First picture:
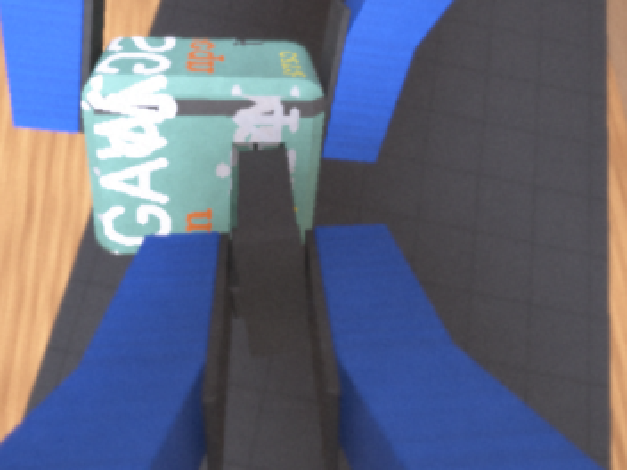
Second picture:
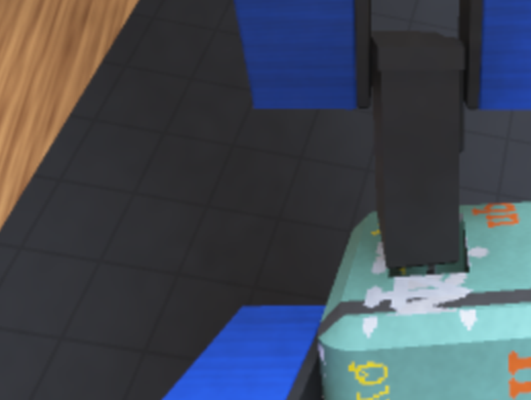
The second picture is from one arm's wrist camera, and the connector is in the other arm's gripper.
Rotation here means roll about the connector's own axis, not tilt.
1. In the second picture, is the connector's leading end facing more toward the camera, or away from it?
Away

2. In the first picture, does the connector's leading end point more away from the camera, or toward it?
Away

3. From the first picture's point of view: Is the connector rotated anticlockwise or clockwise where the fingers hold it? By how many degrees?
Anticlockwise, 4.2 degrees

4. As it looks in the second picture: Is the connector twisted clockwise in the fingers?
No
